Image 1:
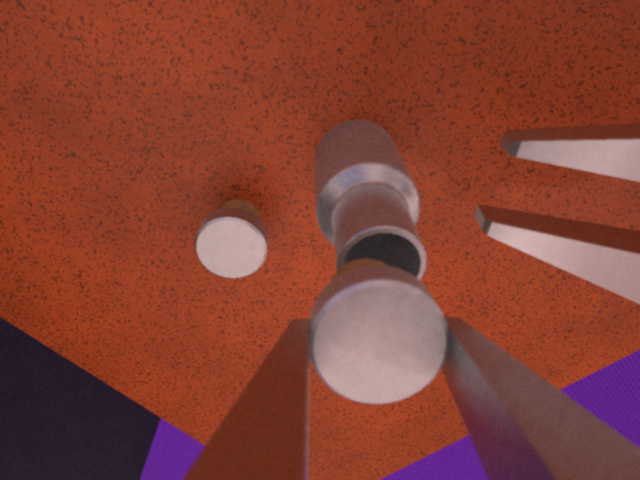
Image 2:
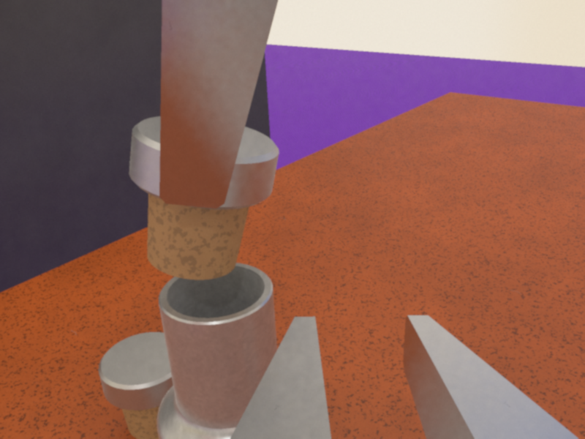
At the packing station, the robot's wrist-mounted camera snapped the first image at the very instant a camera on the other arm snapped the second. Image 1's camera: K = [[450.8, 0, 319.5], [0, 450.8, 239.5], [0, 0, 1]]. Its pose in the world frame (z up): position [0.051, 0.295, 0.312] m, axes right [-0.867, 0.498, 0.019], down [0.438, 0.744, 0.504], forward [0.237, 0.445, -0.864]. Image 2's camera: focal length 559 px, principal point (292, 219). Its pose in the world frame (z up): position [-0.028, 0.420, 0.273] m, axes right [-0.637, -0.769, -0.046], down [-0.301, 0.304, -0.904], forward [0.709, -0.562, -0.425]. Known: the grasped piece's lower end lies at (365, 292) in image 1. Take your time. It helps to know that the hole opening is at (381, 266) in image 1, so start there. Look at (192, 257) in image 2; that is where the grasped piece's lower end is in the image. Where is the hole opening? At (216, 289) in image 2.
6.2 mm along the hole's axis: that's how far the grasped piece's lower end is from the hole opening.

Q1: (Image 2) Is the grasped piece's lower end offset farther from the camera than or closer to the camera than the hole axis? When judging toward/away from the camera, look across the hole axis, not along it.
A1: farther

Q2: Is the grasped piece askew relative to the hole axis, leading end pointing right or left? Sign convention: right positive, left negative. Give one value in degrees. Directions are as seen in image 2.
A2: -13

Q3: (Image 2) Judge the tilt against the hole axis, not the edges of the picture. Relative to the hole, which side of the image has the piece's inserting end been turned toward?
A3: Left

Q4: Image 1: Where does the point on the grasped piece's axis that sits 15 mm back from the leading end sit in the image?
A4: (371, 317)

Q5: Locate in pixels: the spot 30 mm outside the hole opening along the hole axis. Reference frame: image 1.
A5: (399, 339)

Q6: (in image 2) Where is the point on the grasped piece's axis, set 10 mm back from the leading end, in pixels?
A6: (197, 218)

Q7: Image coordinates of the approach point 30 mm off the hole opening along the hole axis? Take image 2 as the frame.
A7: (200, 165)

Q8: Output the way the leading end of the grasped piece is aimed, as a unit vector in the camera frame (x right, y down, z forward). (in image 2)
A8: [-0.18, 0.91, 0.38]

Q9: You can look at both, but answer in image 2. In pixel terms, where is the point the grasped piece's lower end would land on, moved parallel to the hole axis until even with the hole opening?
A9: (195, 280)

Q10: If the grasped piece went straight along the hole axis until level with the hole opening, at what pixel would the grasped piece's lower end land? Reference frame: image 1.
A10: (362, 279)

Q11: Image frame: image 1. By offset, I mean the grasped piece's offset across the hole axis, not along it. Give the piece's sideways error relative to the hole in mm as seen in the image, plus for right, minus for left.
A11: -6.2 mm

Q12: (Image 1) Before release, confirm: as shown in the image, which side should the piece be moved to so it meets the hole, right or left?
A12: Right
